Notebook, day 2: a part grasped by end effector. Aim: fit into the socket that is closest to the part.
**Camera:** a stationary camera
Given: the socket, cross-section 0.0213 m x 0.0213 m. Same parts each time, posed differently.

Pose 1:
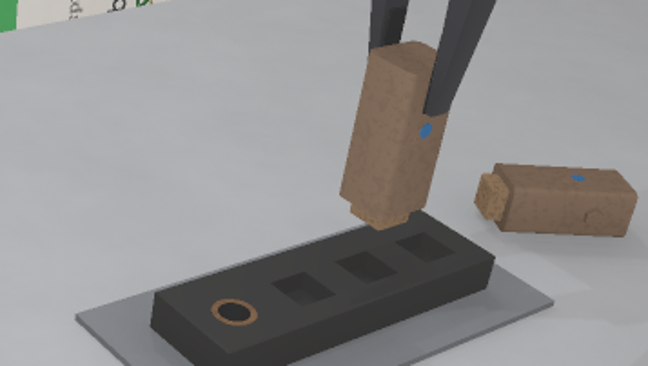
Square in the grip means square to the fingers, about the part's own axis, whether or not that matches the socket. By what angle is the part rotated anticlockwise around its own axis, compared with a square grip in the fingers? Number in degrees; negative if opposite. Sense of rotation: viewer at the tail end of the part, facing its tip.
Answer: 0.0
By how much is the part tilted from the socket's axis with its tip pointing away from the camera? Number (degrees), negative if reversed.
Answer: 0.0
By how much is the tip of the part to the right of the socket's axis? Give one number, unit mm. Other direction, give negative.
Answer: 0.0
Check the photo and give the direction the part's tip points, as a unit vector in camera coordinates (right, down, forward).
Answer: [-0.12, 0.87, 0.49]

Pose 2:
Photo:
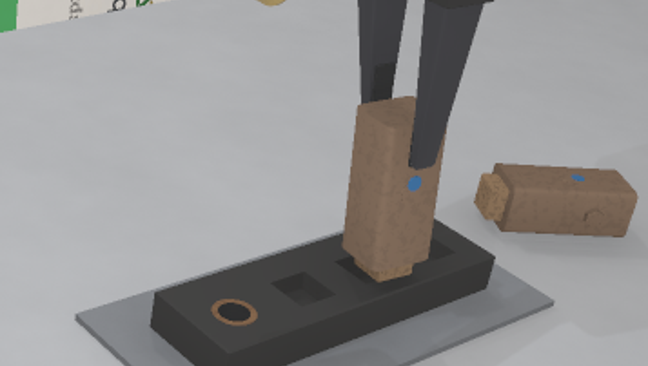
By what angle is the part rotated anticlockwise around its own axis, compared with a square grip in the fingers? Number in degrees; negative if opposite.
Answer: -1.1
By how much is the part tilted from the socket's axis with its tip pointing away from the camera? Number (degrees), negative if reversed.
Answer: -0.6
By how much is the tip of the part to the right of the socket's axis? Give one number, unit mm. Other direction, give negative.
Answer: 7.4
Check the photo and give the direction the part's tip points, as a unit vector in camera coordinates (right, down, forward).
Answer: [-0.03, 0.89, 0.46]

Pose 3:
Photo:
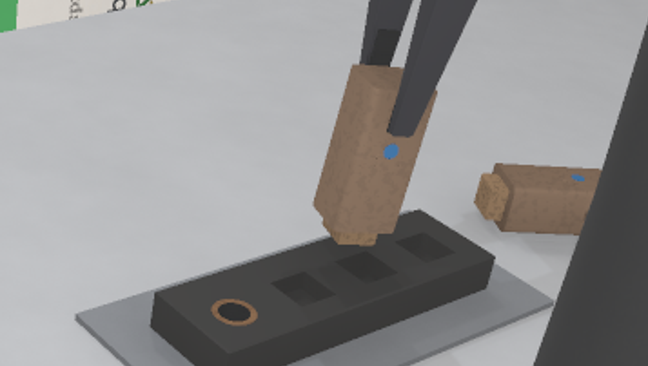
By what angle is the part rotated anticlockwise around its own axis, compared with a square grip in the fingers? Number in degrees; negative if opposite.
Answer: 0.0
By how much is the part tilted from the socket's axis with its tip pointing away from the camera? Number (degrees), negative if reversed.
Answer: -3.3
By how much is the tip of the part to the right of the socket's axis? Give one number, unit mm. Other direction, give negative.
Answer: -11.7
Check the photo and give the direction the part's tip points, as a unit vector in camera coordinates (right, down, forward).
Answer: [-0.19, 0.87, 0.44]

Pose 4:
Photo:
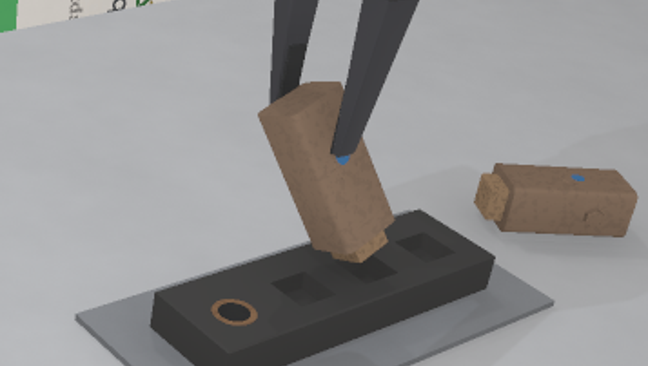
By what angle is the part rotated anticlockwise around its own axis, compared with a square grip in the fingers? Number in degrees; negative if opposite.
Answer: 4.4
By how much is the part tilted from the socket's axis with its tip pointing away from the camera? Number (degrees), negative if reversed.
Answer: 0.0
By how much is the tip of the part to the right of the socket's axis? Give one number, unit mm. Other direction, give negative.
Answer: -4.2
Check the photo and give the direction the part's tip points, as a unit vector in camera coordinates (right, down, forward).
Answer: [0.39, 0.86, 0.33]

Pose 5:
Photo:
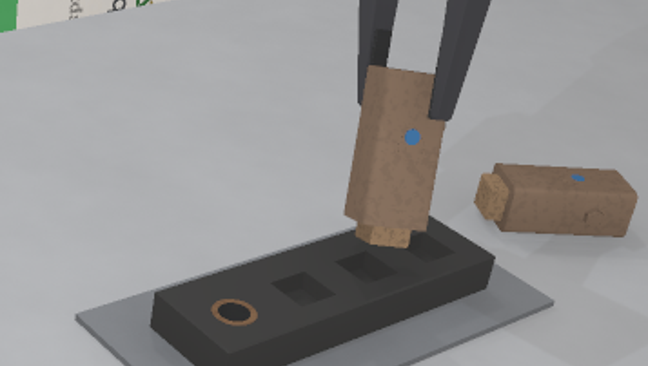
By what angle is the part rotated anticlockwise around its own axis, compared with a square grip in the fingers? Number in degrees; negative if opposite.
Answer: -26.9
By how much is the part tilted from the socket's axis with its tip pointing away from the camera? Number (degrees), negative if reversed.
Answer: -20.4
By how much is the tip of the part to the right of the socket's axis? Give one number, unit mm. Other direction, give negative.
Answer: 3.8
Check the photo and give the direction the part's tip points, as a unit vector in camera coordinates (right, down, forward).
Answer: [-0.14, 0.98, 0.14]

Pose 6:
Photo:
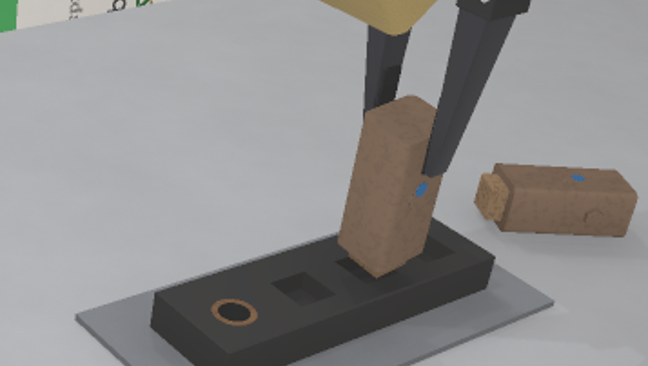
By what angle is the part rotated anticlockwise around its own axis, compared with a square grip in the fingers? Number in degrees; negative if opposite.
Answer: -0.3
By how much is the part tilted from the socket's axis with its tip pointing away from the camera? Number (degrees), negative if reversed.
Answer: 8.7
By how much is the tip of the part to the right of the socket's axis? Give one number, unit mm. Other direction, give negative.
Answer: 3.8
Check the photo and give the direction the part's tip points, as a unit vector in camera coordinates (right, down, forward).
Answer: [-0.08, 0.79, 0.61]

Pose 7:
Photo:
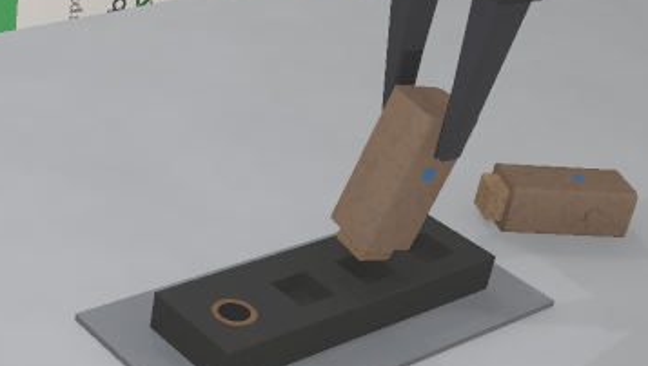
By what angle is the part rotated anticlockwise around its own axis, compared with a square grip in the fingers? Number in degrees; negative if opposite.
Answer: 0.7
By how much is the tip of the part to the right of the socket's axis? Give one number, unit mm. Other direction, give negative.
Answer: -4.0
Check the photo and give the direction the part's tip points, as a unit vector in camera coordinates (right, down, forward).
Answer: [-0.34, 0.82, 0.47]

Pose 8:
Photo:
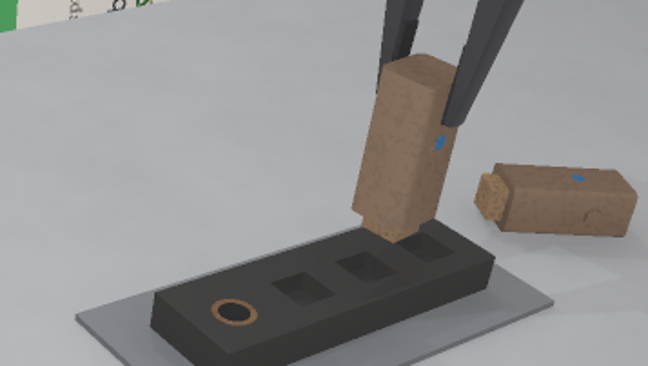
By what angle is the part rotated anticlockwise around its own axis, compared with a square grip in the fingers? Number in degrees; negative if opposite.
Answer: -1.1
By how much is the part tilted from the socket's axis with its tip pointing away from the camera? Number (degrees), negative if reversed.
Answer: 0.0
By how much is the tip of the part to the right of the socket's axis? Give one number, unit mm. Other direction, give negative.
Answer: 6.1
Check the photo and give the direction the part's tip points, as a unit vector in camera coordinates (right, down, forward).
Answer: [-0.12, 0.87, 0.49]
